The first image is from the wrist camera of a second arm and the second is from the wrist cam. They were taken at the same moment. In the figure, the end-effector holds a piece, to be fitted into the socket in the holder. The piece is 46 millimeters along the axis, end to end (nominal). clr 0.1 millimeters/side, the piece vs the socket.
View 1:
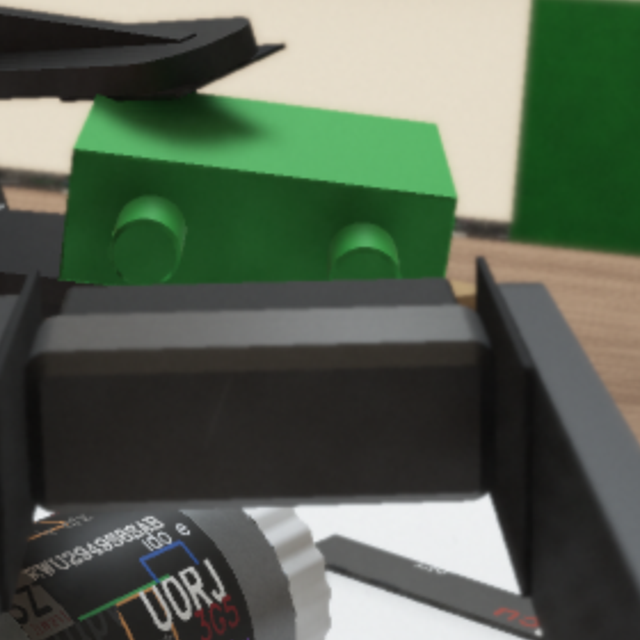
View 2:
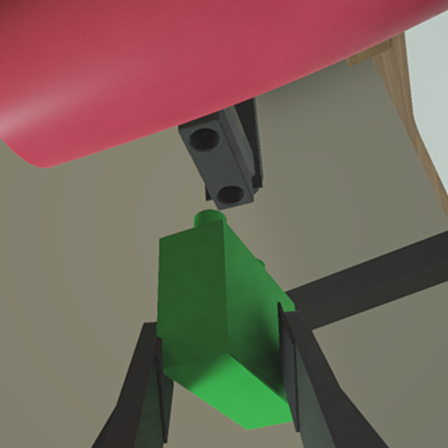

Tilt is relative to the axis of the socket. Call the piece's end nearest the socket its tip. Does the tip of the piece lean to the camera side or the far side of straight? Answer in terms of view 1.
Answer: It leans to the far side, by 2°.

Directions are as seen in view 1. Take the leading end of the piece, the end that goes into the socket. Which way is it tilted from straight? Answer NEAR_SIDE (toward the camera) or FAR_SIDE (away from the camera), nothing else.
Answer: FAR_SIDE

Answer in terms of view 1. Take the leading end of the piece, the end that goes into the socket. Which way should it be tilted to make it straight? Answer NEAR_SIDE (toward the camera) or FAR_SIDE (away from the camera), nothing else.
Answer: NEAR_SIDE

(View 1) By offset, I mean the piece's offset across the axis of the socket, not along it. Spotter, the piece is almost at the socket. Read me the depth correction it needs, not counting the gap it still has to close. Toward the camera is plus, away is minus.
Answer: +2.1 mm

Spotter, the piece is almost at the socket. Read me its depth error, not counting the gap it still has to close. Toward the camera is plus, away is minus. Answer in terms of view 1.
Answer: -2.1 mm

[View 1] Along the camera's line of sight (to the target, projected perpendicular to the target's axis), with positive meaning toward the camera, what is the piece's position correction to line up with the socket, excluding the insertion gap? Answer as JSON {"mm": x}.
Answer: {"mm": 2.1}

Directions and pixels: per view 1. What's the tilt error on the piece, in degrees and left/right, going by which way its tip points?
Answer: 2° left

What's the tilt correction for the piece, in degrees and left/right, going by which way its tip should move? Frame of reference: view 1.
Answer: 2° right
